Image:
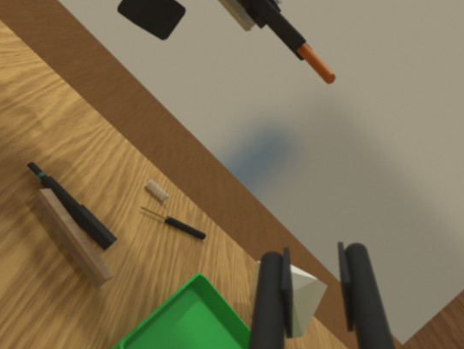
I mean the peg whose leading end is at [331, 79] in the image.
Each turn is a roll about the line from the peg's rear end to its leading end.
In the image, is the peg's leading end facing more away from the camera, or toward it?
toward
